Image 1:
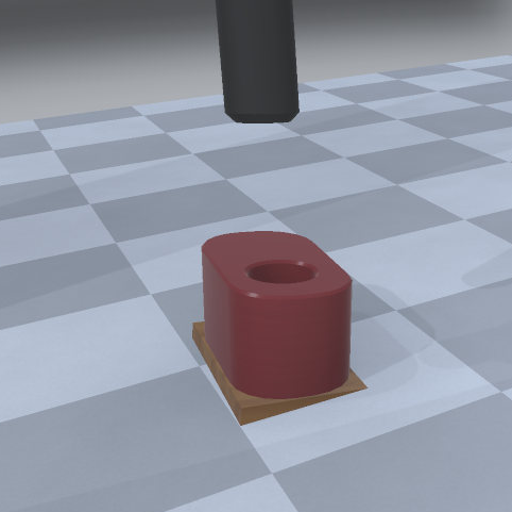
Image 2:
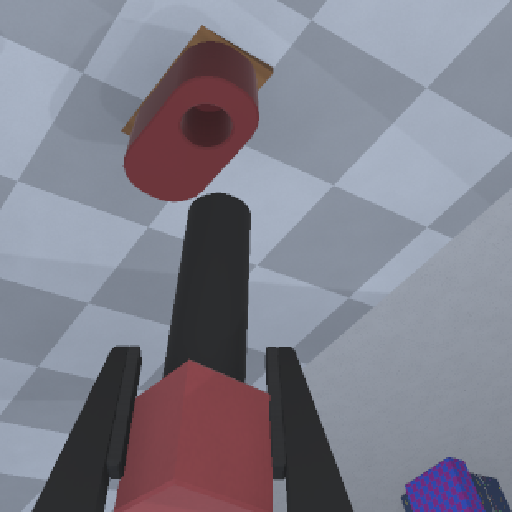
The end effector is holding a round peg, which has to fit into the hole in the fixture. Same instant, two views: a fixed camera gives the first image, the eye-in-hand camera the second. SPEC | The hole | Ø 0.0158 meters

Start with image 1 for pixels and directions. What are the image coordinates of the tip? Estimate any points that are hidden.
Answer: (263, 121)

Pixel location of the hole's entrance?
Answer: (281, 271)

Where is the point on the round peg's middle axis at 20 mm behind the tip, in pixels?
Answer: (256, 23)

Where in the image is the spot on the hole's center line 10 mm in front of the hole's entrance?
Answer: (281, 230)

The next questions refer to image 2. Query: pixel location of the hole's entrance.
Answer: (206, 127)

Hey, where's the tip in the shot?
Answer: (220, 208)

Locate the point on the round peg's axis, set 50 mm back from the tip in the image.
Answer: (199, 432)

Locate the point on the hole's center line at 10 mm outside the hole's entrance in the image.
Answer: (204, 146)

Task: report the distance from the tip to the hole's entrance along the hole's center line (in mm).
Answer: 35 mm

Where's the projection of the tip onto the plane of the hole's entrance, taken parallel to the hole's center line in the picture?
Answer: (223, 129)

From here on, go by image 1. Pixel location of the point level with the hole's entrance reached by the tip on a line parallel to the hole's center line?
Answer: (264, 276)

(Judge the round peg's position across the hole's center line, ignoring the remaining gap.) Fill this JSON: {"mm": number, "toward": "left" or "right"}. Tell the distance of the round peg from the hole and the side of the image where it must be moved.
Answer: {"mm": 4, "toward": "right"}

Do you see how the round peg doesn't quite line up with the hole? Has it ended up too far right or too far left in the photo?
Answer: It's ended up too far left.

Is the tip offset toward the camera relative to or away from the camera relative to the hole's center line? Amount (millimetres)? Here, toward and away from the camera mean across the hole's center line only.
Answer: toward, 4 mm

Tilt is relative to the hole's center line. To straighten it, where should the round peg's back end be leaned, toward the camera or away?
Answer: It should be leaned toward the camera.

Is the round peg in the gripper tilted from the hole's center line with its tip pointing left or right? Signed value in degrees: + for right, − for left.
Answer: 4

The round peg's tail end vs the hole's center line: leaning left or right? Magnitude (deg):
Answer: left, 4°

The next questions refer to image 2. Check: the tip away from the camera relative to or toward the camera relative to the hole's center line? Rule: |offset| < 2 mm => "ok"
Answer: ok

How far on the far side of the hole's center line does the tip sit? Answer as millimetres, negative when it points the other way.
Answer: 1
